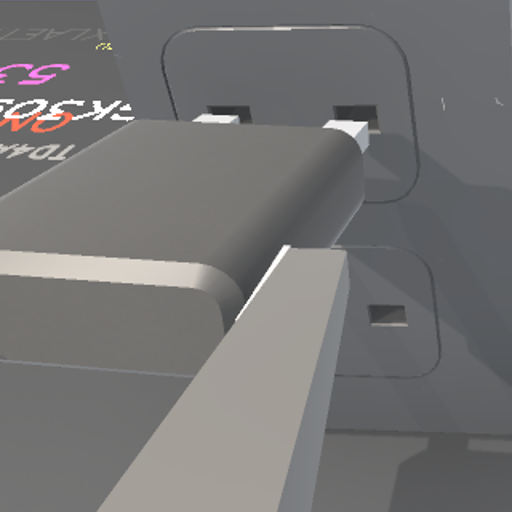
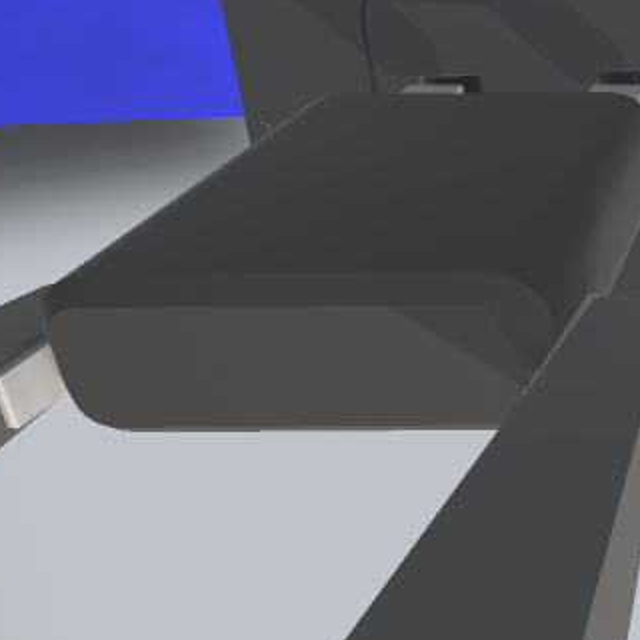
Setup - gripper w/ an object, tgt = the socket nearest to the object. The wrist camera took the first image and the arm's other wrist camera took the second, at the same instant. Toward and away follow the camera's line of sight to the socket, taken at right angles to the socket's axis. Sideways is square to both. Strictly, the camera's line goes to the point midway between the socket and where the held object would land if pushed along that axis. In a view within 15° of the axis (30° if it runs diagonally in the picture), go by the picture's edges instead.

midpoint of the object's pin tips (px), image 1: (286, 128)
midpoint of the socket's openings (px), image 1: (293, 119)
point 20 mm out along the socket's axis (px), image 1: (250, 180)
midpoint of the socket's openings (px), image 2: (539, 93)
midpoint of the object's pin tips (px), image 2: (531, 99)
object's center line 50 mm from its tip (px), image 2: (344, 312)
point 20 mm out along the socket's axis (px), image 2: (475, 130)
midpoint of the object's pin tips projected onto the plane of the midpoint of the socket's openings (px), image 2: (540, 93)
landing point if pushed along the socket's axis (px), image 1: (292, 119)

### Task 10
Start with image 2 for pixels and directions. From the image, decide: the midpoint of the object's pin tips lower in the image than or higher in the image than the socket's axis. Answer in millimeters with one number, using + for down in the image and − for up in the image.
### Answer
0

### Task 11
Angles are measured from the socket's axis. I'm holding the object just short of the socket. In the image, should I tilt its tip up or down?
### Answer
Down

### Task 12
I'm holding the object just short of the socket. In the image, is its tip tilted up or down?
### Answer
Up

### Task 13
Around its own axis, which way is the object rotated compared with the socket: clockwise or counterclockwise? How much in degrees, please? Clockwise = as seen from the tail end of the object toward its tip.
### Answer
clockwise, 2°

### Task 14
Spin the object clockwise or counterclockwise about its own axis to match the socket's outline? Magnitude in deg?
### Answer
counterclockwise, 2°

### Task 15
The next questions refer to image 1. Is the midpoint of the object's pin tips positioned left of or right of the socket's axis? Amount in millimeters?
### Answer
0 mm
